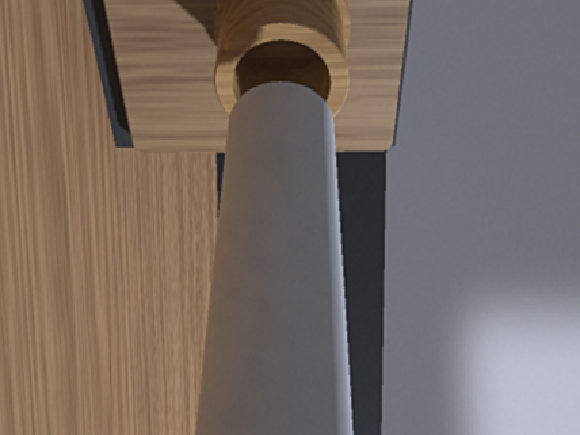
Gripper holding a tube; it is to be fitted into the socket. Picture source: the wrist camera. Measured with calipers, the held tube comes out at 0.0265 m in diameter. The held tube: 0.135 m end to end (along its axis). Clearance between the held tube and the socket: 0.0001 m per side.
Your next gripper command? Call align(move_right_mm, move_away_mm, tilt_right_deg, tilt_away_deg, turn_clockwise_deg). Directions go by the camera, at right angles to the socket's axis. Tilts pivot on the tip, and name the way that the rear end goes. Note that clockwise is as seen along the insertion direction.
align(0.0, 0.0, 1, 0, 0)

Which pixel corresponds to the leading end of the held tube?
(281, 127)

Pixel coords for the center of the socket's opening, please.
(281, 84)

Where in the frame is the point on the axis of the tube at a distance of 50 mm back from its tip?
(278, 272)

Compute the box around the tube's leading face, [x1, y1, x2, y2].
[228, 82, 333, 168]

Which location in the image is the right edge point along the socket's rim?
(331, 85)

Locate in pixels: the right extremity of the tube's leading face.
(333, 128)

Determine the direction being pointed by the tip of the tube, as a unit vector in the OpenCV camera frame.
[0.00, -0.72, 0.69]

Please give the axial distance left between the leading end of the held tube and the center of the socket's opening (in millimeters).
19 mm

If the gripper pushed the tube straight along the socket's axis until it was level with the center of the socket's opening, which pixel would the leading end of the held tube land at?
(281, 84)

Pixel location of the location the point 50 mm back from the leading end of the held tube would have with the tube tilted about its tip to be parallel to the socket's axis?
(280, 273)
